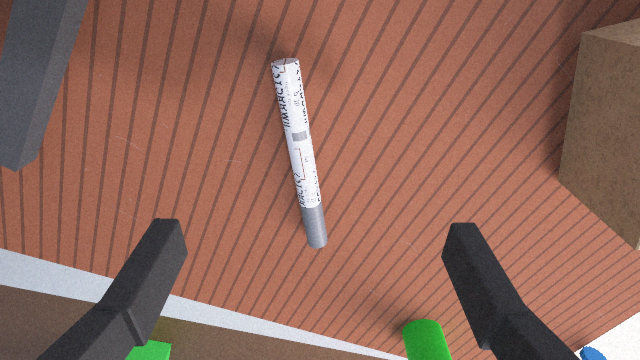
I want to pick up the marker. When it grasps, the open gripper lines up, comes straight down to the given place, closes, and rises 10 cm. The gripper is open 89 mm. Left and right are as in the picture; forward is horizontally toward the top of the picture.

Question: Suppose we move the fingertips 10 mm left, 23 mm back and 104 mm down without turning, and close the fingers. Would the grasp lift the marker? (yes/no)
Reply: no
